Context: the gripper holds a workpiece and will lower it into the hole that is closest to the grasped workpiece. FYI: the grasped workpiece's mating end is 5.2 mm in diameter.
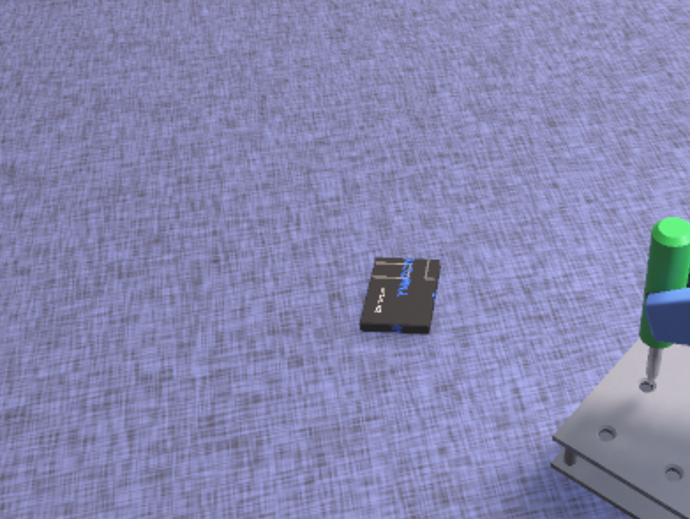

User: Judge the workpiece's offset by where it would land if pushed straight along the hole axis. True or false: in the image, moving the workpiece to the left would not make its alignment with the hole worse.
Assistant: True

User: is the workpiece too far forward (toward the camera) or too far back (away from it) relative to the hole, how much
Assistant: too far forward, 4.4 mm

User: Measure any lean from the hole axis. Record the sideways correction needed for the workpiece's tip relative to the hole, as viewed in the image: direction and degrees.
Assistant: Left, 2°

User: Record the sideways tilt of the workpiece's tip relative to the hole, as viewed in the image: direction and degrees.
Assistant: Right, 2°

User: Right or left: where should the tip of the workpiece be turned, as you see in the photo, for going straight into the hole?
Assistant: left
